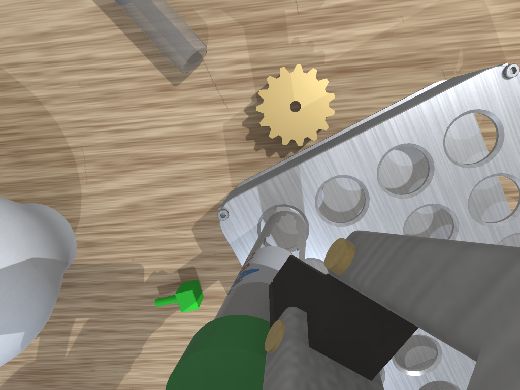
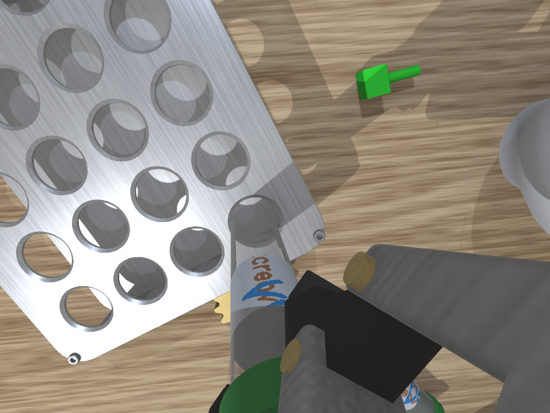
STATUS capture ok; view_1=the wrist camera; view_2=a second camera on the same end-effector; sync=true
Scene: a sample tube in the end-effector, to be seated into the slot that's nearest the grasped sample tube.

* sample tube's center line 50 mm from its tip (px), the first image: (273, 273)
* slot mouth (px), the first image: (283, 229)
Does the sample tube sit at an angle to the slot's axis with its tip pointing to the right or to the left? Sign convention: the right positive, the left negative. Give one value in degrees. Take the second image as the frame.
-5.8
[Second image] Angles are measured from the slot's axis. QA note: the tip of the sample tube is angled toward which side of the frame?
Left
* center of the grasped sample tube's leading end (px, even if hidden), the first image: (285, 230)
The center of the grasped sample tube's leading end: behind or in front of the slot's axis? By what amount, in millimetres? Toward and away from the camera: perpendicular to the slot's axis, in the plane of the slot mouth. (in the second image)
behind, 0.5 mm
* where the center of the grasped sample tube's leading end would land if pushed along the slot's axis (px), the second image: (253, 222)
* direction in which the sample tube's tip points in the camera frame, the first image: [0.16, -0.18, 0.97]
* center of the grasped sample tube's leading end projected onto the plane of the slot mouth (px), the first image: (285, 228)
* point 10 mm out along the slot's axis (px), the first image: (283, 236)
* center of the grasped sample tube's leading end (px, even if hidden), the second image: (253, 224)
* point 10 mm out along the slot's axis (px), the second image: (255, 229)
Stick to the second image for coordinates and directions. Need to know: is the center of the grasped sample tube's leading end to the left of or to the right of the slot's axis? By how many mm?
left, 1.1 mm
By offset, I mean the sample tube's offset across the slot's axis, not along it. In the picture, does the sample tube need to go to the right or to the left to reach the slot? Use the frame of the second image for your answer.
It needs to go to the right.
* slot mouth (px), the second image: (255, 221)
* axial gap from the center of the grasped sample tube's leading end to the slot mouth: 2.8 mm
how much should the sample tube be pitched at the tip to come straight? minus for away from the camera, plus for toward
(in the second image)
-2.0°
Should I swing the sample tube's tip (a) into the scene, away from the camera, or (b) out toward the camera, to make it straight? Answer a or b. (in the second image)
a
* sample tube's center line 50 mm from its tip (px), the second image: (263, 281)
